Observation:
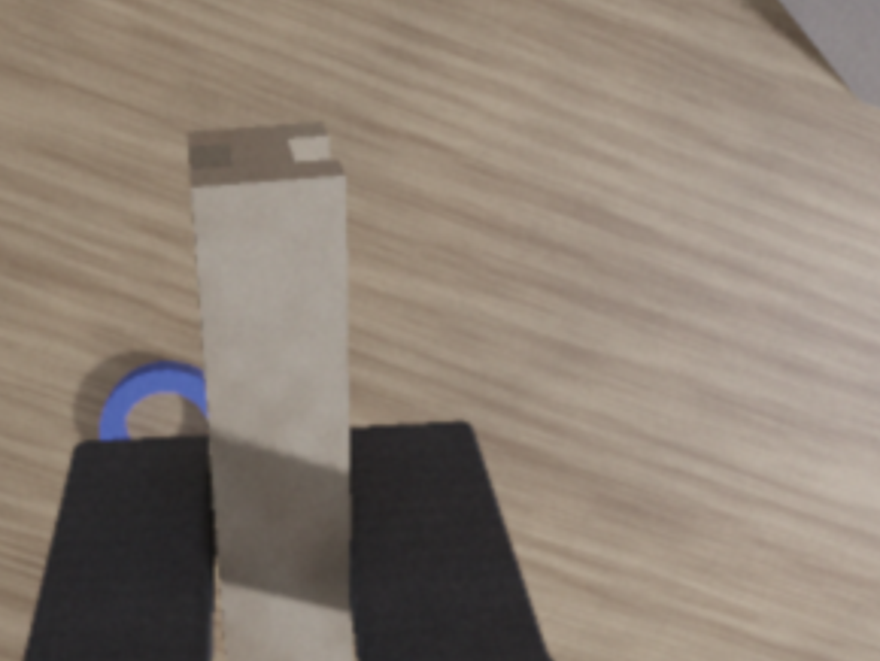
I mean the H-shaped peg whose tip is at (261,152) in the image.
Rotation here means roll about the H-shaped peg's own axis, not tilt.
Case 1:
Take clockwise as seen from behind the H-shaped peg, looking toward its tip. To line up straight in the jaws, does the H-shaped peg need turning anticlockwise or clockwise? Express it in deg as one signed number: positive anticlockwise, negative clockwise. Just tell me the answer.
+5
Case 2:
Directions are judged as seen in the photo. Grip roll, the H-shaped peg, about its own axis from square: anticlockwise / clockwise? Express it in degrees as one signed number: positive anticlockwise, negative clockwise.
+5
